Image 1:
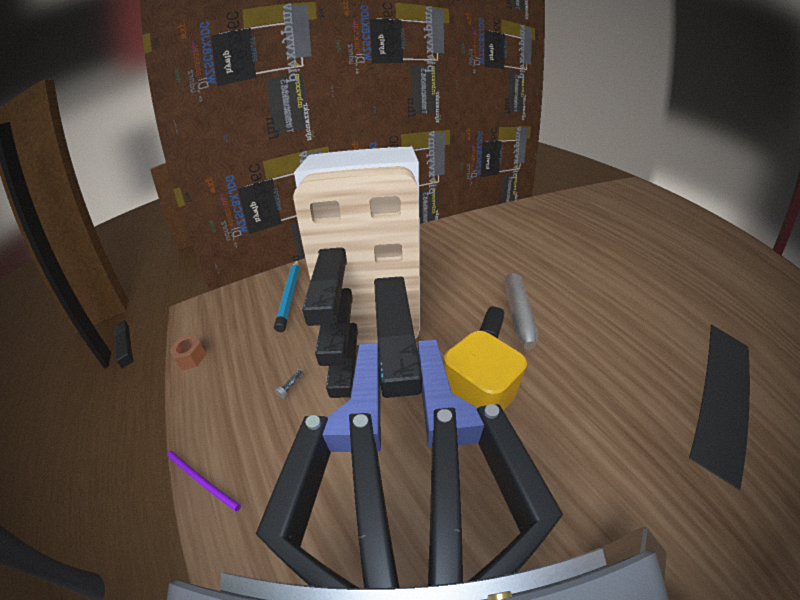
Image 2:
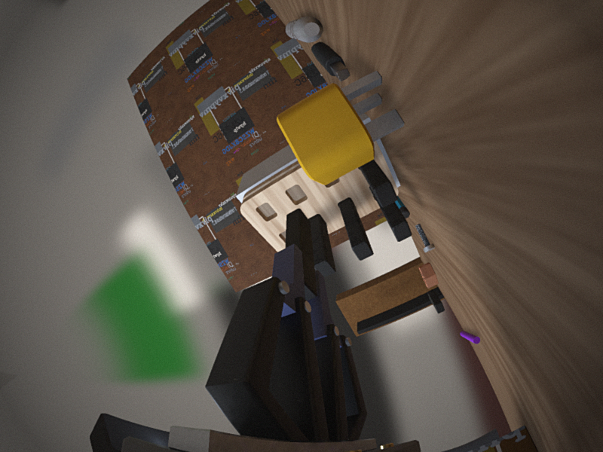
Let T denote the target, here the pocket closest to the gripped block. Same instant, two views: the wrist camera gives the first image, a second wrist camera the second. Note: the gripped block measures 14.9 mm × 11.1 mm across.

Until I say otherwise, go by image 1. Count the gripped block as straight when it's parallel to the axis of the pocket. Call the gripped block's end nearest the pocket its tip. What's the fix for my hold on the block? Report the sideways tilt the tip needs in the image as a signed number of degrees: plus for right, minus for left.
3°
